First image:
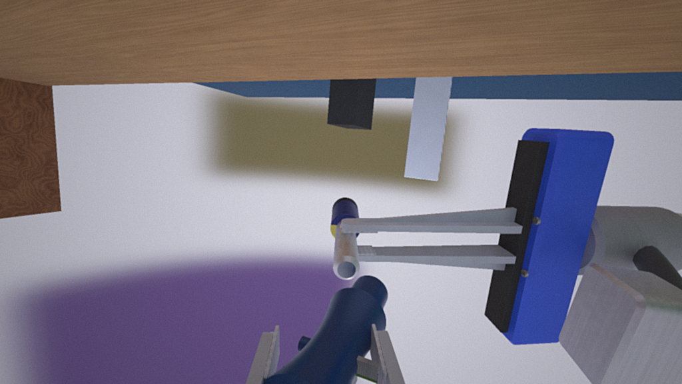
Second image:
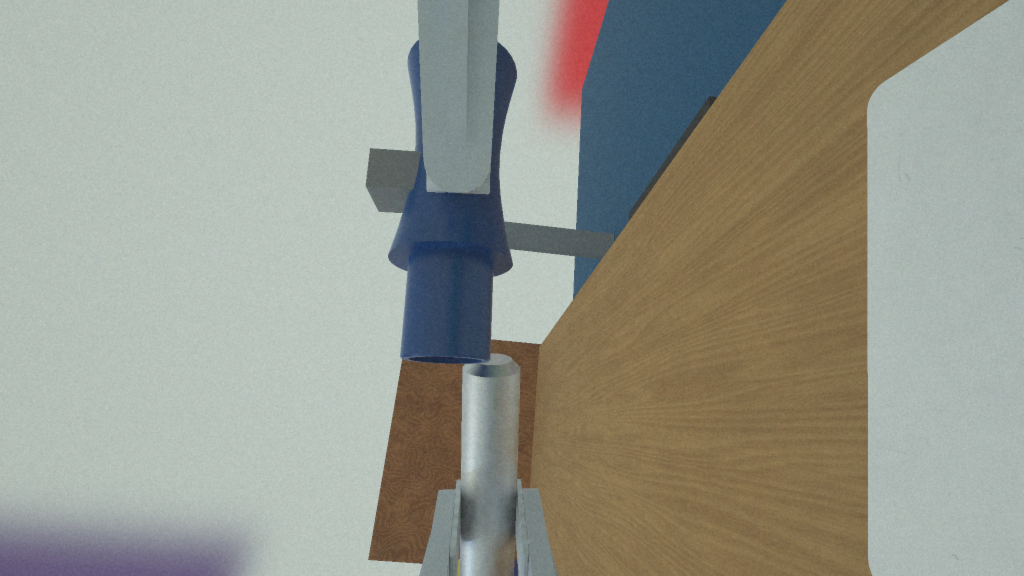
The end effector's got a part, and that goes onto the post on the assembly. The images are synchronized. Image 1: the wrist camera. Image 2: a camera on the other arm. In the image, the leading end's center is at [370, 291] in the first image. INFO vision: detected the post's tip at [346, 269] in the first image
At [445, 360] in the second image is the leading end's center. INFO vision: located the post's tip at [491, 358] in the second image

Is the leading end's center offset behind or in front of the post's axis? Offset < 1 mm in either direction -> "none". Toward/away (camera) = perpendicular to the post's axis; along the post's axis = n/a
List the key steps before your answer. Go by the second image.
The second image: leading end at [445, 360], post at [491, 358]
The first image: leading end at [370, 291], post at [346, 269]
Let g be the gap along the axis, d the offset away from the second image's camera, and s the offset to the right in the second image
s ≈ -9.3 mm
In the second image it looks -0.4 mm out along the axis: 0.96 g + 0.29 d + 0.02 s = -0.4
In the first image it looks 10.9 mm across the axis (right is positive): -1.0 d + 0.04 s = 10.9
Solving: g = 3.2 mm, d = -11.3 mm
So: In front
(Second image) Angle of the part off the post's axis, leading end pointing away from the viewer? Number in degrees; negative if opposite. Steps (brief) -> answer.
If it were straight, the part would be seen about 73° from end-on
It's seen about 95° from end-on
Its rear end leans 95 - 73 = 22° away from the viewer, so its leading end points toward the viewer
So: -22
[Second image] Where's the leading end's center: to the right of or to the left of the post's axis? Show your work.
Leading end at [445, 360], post at [491, 358]
Gap along the axis ≈ 3.2 mm
Pushed straight on, it lands at [445, 376]
Its miss has a component of 45.8 px to the left
Scale that way ≈ 4.93 px/mm
Offset = 45.8 / 4.93 = 9.3 mm
So: Left
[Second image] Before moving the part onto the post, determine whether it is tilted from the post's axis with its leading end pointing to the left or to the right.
Left
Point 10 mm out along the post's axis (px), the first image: [346, 281]
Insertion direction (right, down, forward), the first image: [0.00, -0.24, 0.97]
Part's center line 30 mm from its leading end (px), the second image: [454, 213]
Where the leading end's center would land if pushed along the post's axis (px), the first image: [369, 287]
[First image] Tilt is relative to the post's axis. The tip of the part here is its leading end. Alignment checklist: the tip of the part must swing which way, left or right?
left
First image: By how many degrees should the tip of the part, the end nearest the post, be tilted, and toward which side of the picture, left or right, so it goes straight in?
22° to the left
